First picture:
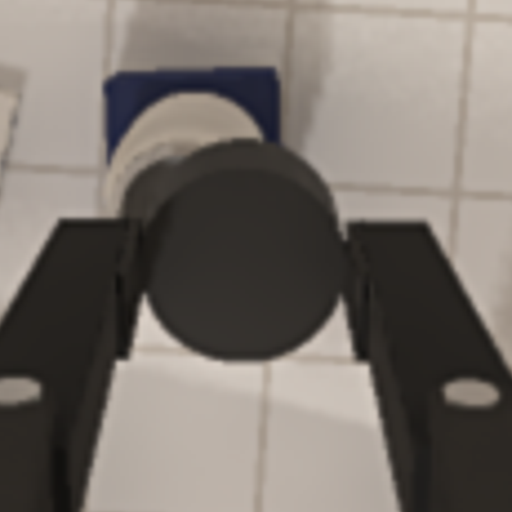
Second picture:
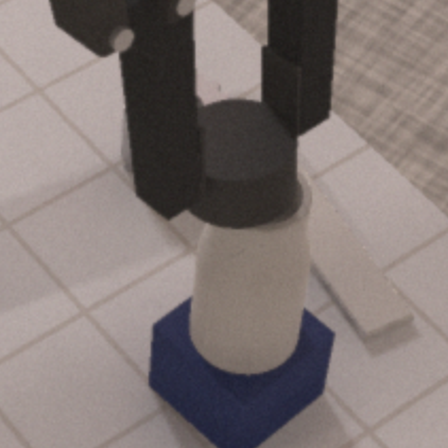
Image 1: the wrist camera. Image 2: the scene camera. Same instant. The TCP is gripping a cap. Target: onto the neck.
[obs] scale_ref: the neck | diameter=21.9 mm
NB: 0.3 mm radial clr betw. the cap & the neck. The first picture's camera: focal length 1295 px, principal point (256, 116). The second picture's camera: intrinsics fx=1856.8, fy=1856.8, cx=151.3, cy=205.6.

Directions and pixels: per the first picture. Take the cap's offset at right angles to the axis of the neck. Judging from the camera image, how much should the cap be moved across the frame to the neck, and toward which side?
8 mm toward the left
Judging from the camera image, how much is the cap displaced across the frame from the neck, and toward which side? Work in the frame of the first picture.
8 mm toward the right
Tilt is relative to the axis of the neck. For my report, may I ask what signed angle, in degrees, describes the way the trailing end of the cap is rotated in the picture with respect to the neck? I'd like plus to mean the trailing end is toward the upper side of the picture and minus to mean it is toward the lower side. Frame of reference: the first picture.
-8°
